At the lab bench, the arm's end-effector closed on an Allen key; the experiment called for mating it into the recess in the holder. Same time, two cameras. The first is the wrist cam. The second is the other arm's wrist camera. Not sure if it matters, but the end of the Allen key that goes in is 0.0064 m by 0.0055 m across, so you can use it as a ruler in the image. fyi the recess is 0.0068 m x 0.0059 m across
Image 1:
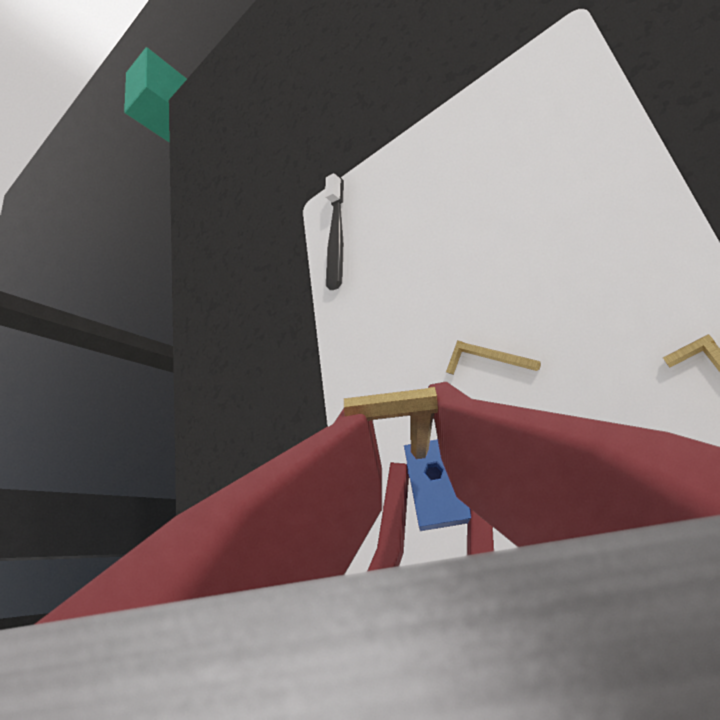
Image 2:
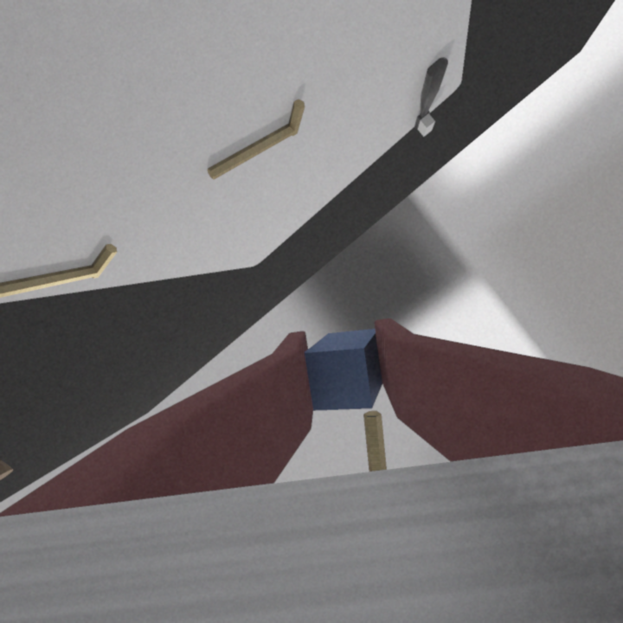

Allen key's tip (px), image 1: (419,451)
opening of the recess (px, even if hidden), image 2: (354,390)
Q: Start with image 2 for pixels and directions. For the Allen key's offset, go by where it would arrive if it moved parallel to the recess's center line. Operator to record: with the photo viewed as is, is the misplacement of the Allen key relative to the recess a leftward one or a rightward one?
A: Rightward
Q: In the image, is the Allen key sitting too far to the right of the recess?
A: Yes
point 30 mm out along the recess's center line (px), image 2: (366,474)
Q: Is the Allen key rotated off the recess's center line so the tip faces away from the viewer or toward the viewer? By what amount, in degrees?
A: away, 1°
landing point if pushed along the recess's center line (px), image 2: (368,384)
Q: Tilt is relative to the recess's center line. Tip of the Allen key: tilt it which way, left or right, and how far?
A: 2° to the left
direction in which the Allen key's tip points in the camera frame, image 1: [0.10, 0.39, 0.91]
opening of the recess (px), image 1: (433,471)
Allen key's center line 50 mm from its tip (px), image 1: (422,407)
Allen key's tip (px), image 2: (372,413)
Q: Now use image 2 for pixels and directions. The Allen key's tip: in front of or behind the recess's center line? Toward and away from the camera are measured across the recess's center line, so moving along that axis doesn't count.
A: behind
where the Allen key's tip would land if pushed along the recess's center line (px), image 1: (420,457)
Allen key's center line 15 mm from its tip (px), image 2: (376,454)
